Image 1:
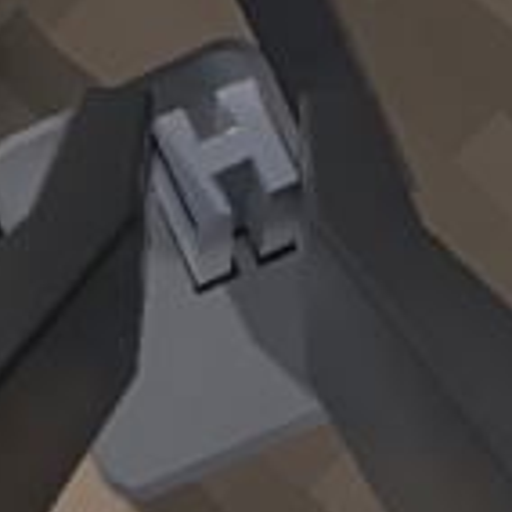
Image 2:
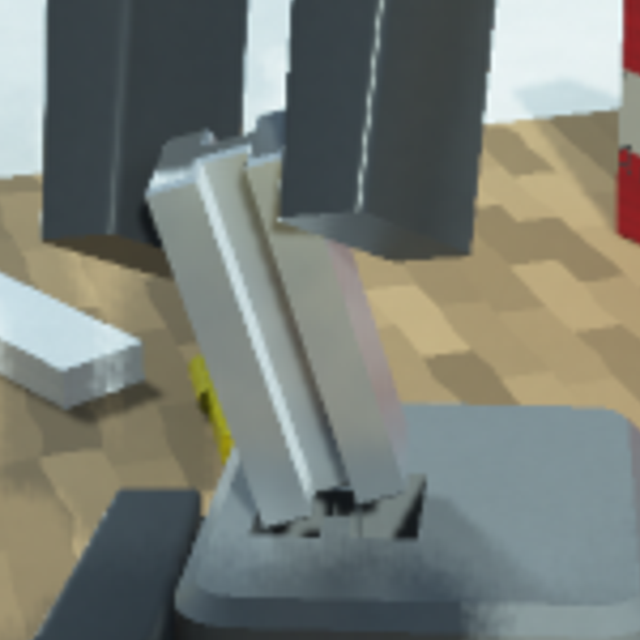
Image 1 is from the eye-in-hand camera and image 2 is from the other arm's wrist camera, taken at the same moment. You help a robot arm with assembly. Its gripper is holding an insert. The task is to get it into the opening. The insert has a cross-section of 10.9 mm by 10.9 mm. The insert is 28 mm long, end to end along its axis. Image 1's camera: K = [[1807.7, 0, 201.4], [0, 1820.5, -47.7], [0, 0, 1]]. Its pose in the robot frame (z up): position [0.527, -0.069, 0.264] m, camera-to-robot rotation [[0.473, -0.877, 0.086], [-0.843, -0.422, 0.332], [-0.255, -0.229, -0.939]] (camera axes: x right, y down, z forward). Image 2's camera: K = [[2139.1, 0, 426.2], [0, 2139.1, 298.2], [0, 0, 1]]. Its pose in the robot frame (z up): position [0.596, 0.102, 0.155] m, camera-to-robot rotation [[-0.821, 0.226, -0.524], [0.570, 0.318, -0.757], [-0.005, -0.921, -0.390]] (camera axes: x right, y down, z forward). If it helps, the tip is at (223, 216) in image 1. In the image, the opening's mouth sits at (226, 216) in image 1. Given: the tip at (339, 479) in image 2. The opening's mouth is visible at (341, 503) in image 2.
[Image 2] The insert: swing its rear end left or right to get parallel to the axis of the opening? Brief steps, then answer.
Tip at (339, 479)
20 mm back along its center line: (259, 241)
If it were straight, that would be at (335, 224)
The difference has a component of 76.5 px left
At about 13.85 px/mm, that's 76.5 / 13.85 = 5.5 mm
Its rear end leans asin(5.5 / 20) = 16° that way, so its tip points right
Answer: Right

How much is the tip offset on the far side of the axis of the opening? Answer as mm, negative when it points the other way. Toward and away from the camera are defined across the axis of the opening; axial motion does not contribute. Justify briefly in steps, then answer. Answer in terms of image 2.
Tip at (339, 479), opening at (341, 503)
Gap along the axis ≈ 1.9 mm
Pushed straight in, it lands at (339, 503)
Its miss has a component of 0.4 px farther from the camera
Scale that way ≈ 5.27 px/mm
Offset = 0.4 / 5.27 = 0.1 mm
Answer: 0.1

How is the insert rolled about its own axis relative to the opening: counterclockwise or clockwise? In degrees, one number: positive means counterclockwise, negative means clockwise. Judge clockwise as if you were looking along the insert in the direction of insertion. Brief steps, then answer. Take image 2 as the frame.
Across its tip, its midline runs from (270, 496) to (408, 461)
Matched to the opening, that would run from (271, 495) to (408, 463)
So it's rolled about 3° counterclockwise
Answer: 3

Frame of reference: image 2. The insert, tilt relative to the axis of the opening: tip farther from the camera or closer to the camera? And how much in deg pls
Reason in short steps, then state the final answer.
If it were straight, the insert would be seen about 67° from end-on
It's seen about 64° from end-on
Its rear end leans 67 - 64 = 3° closer to the camera, so its tip points farther from the camera
Answer: Farther, 3°

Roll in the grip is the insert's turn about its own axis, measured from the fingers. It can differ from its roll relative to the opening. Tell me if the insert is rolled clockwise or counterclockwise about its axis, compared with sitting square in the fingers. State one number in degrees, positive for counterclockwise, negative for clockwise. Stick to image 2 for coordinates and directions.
26

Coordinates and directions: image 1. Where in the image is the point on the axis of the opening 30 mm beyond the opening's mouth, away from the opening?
(157, 212)

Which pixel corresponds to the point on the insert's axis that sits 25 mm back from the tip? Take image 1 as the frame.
(224, 159)

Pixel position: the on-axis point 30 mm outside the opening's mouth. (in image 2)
(335, 116)

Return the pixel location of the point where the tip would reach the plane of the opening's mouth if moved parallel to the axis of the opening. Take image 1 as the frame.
(227, 217)
